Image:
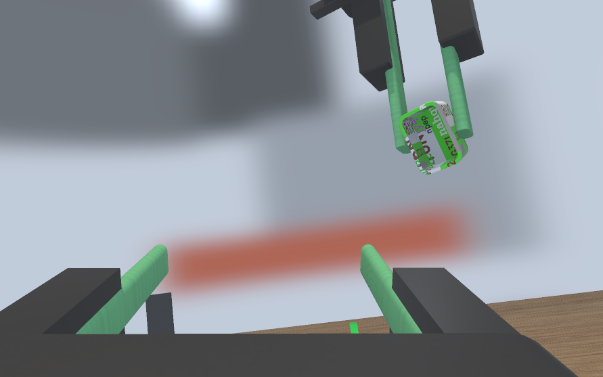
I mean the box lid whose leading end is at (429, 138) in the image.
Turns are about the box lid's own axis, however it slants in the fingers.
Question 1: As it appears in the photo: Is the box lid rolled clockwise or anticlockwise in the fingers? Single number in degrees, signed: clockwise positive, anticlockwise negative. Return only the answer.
-10
